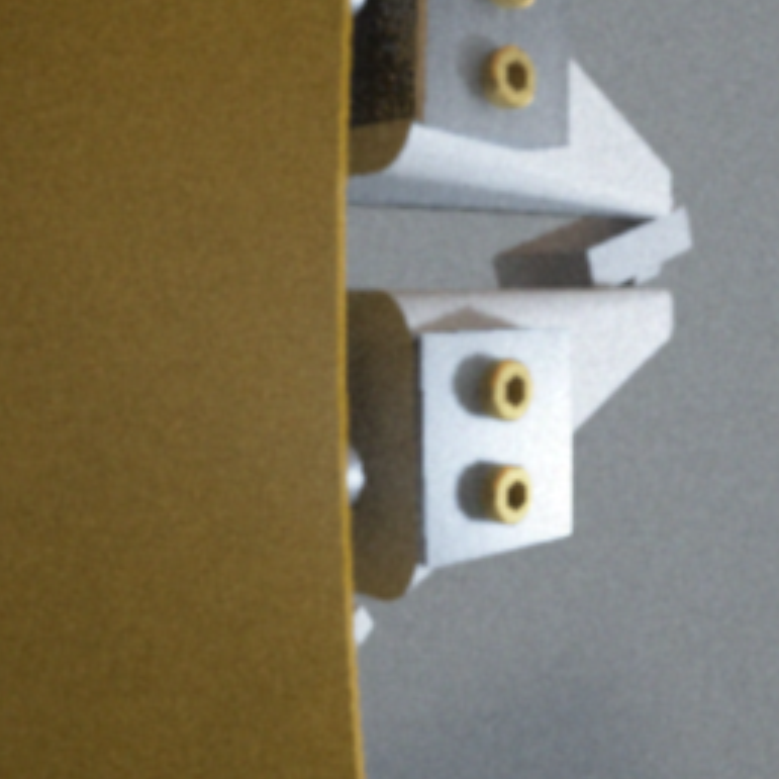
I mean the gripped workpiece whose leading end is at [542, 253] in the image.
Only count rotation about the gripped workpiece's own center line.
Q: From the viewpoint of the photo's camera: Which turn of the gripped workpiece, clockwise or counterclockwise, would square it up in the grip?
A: Clockwise

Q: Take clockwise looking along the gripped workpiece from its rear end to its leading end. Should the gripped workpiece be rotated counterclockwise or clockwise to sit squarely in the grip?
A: Clockwise
